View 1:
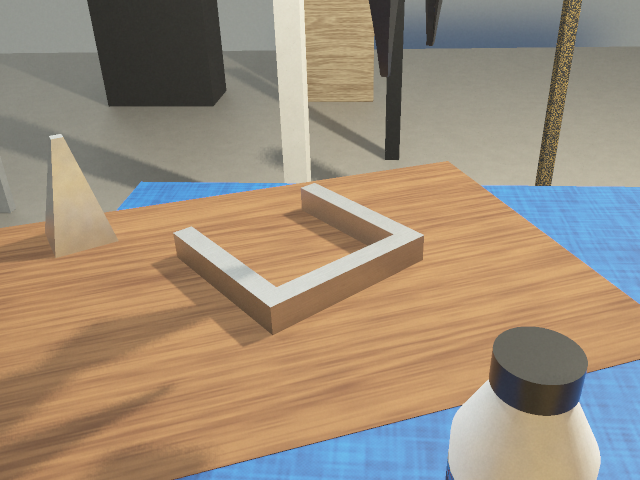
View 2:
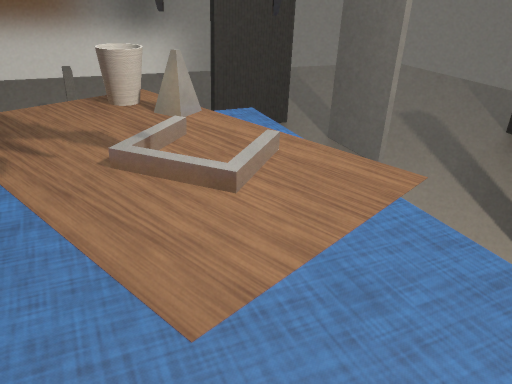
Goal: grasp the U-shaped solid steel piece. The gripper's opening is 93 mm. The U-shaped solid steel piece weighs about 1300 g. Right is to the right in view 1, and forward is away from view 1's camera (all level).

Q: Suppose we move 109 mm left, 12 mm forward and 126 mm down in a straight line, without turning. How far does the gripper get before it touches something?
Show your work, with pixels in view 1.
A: Path of the gripper's tip: [409, 59] to [266, 219]
Height above the table: 168 mm to 42 mm
Nothing is in the way.
Answer: All the way
